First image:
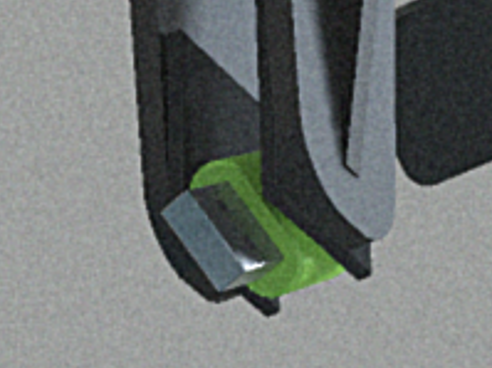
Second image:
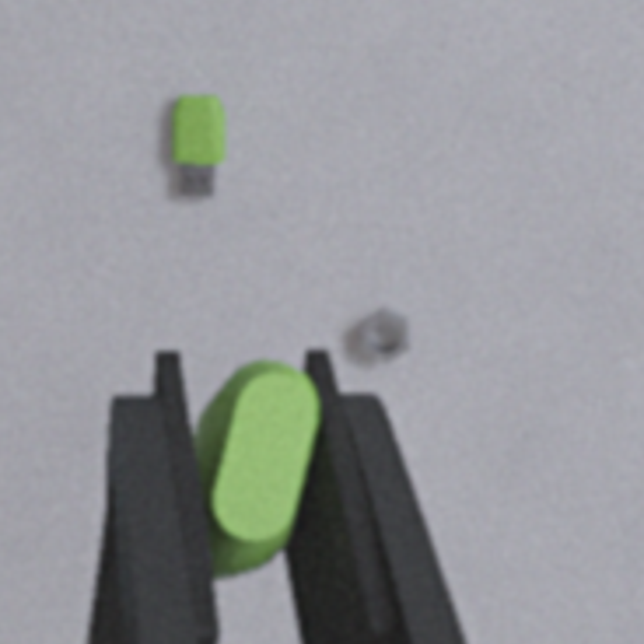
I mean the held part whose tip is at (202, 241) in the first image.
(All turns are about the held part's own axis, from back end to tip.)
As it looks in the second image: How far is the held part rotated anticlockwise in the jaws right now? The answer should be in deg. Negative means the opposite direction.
-16.1
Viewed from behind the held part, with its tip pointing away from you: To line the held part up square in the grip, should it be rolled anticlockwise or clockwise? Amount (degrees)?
anticlockwise, 16.1°
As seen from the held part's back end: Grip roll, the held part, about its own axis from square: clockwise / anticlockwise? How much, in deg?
clockwise, 16.1°
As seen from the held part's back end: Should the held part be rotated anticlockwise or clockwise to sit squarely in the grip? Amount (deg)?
anticlockwise, 16.1°
